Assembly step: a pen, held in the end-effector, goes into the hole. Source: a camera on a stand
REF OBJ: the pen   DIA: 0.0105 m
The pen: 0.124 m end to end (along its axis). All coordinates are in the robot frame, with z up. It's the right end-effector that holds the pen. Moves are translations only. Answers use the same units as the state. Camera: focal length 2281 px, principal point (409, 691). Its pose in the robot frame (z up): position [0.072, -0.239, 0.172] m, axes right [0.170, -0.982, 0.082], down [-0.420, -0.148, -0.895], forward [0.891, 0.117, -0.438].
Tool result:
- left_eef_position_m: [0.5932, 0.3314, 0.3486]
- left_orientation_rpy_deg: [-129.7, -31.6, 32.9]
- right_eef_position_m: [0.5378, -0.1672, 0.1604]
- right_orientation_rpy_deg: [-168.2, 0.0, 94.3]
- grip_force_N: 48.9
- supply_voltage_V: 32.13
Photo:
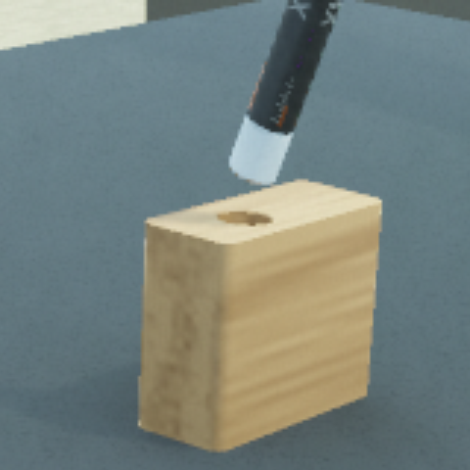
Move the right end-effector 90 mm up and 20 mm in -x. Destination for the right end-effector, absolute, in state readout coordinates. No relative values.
[0.5178, -0.1672, 0.2504]
